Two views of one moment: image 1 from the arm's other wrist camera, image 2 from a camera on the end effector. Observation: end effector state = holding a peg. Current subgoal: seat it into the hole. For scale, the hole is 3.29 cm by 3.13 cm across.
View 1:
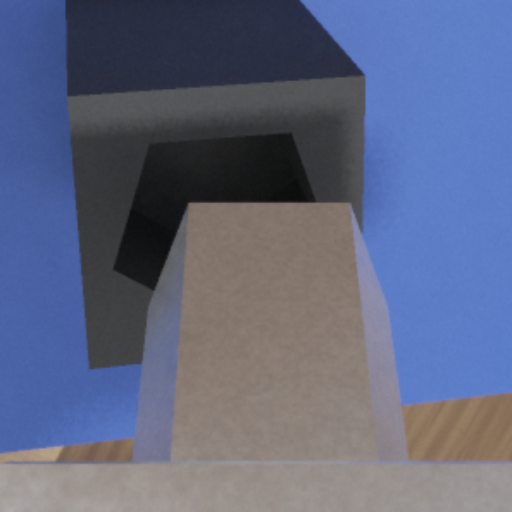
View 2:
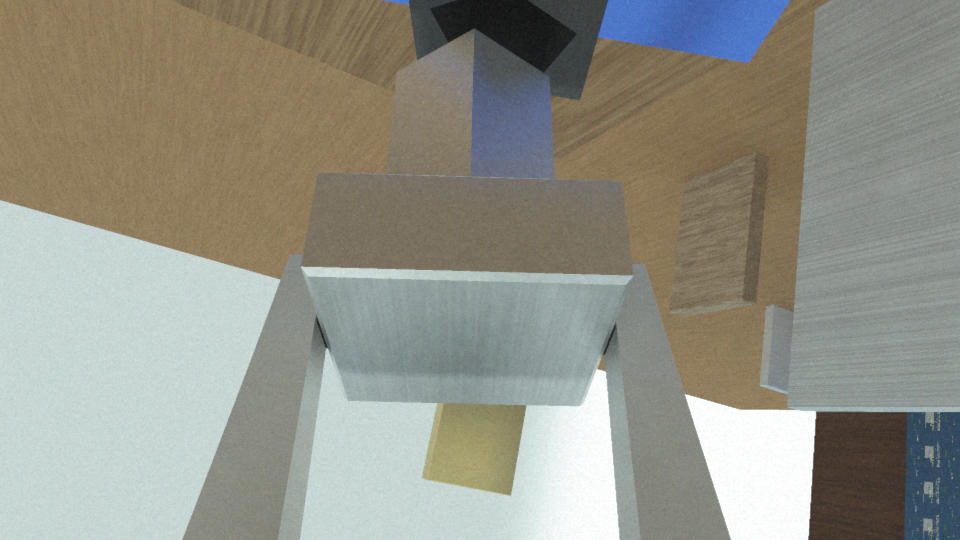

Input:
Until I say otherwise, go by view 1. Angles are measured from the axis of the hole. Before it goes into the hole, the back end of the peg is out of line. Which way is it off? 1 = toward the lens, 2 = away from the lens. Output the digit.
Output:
2
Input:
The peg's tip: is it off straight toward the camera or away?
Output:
Toward, by 14°.
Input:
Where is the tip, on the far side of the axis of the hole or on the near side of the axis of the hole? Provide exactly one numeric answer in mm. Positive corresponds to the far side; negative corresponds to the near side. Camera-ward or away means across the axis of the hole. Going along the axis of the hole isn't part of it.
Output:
1
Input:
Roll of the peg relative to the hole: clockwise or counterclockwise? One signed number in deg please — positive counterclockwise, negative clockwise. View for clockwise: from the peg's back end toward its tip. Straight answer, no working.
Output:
1
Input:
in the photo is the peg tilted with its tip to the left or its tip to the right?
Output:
right
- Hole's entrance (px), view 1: (223, 226)
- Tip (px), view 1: (268, 279)
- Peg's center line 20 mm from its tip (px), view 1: (270, 404)
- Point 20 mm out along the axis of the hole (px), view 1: (246, 295)
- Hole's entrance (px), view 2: (502, 35)
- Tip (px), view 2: (472, 93)
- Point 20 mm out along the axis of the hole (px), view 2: (485, 113)
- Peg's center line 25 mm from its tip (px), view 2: (470, 180)
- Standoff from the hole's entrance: 16 mm
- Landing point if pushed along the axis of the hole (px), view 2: (486, 31)
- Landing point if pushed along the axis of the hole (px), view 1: (248, 227)
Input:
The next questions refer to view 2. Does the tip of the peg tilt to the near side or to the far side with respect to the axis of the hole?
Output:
Far side
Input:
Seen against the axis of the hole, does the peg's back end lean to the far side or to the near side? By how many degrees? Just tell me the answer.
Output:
18° to the near side
